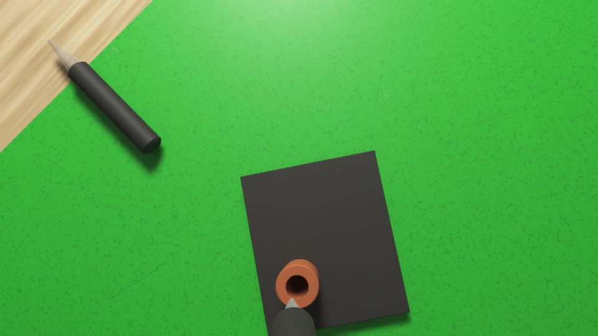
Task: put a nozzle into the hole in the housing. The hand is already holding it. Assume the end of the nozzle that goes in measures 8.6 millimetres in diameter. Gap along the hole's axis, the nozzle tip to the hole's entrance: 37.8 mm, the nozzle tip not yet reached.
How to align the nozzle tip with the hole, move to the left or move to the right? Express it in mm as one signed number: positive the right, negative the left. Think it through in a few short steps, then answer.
Tip at (291, 300), hole at (297, 286)
Gap along the axis ≈ 37.8 mm
Pushed straight in, it lands at (297, 284)
Its miss has a component of 0.6 px to the right
Scale that way ≈ 2.45 px/mm
Offset = 0.6 / 2.45 = 0.2 mm
So: -0.2

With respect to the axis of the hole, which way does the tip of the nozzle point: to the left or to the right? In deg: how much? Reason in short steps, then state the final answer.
Tip at (291, 300)
20 mm back along its center line: (293, 324)
If it were straight, that would be at (287, 313)
The difference has a component of 5.7 px to the right
At about 3.6 px/mm, that's 5.7 / 3.6 = 1.6 mm
Its back end leans asin(1.6 / 20) = 5° that way, so its tip points to the left
So: 5 degrees left

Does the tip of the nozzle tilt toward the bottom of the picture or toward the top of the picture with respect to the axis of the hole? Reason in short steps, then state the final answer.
Tip at (291, 300)
20 mm back along its center line: (293, 324)
If it were straight, that would be at (287, 313)
The difference has a component of 10.8 px toward the bottom of the picture
At about 3.73 px/mm, that's 10.8 / 3.73 = 2.9 mm
Its back end leans asin(2.9 / 20) = 8° that way, so its tip points toward the top of the picture
So: up

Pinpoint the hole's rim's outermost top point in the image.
(297, 274)

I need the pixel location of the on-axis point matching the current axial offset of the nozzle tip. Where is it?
(291, 303)
